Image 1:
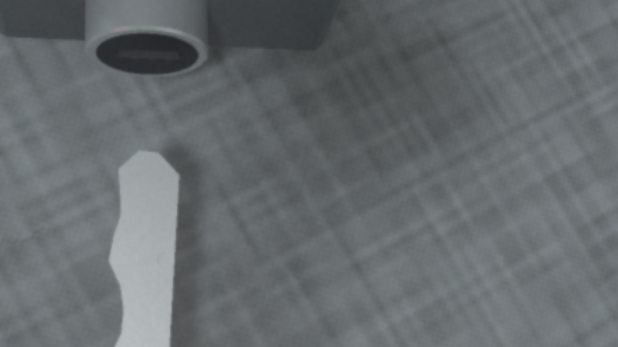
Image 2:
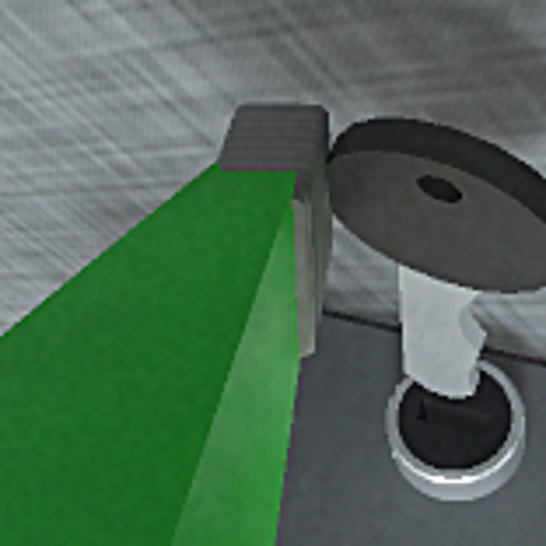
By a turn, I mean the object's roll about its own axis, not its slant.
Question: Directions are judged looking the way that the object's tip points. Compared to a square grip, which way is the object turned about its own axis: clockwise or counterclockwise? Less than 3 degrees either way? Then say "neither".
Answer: Clockwise
